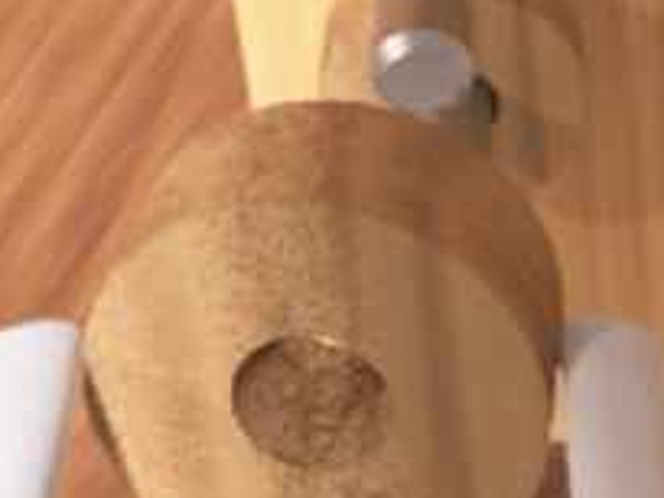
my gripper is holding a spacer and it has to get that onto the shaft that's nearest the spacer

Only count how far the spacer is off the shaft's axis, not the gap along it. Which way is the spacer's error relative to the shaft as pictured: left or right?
Left
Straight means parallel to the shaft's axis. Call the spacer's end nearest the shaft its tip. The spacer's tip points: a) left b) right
b
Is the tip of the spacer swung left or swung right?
It's swung right.
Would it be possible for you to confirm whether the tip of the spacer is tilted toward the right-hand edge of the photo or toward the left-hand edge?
It is tilted toward the right-hand edge.
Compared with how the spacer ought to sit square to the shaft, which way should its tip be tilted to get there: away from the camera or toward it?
Toward it
